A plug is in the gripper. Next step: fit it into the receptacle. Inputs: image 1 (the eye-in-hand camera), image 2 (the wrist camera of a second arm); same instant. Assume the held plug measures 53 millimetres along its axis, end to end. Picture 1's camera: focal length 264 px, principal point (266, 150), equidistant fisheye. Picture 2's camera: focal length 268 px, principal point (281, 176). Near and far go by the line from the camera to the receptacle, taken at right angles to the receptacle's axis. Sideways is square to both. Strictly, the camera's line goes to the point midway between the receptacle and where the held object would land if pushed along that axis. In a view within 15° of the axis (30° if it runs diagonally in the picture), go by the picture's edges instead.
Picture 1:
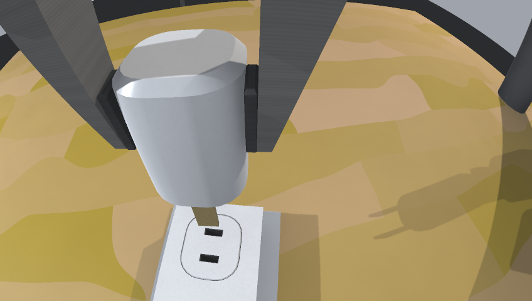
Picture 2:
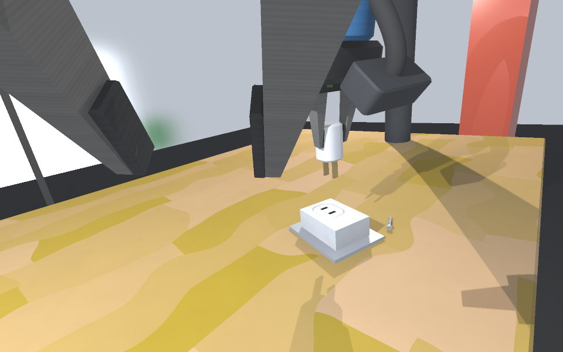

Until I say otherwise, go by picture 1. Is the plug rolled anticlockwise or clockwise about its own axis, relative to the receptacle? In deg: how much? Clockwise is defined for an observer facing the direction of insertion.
Anticlockwise, 4°
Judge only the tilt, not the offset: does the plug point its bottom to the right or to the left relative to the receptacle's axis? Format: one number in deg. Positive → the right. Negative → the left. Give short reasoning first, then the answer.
Bottom at (211, 206)
50 mm back along its center line: (180, 64)
If it were straight, that would be at (180, 64)
The difference has a component of 0.0 px to the right
At about 5.42 px/mm, that's 0.0 / 5.42 = 0.0 mm
Its rear end leans asin(0.0 / 50) = 0° that way
Final answer: 0
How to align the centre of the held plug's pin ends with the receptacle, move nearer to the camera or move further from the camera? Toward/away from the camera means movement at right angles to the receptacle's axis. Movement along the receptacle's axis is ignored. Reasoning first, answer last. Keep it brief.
Picture 1: bottom at (211, 206), receptacle at (211, 245)
Picture 2: bottom at (330, 176), receptacle at (328, 210)
Let g be the gap along the axis, d the offset away from picture 1's camera, and s the offset to the right in picture 1
s ≈ 4.3 mm
In picture 1 it looks 11.6 mm out along the axis: 0.4 g + 0.92 d - 0.04 s = 11.6
In picture 2 it looks 33.4 mm out along the axis: 0.89 g + 0.2 d + 0.4 s = 33.4
Solving: g = 36.3 mm, d = -3.0 mm
Final answer: Further
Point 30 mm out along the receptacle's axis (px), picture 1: (199, 212)
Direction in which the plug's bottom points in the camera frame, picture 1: [-0.04, 0.67, 0.74]
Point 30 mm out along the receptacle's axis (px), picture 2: (326, 183)
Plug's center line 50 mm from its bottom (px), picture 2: (328, 126)
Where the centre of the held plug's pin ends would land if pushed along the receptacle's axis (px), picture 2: (332, 209)
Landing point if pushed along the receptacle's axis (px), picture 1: (222, 247)
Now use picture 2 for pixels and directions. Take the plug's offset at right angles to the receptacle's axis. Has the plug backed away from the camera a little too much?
Yes
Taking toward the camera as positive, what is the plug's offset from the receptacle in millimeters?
-2.6 mm
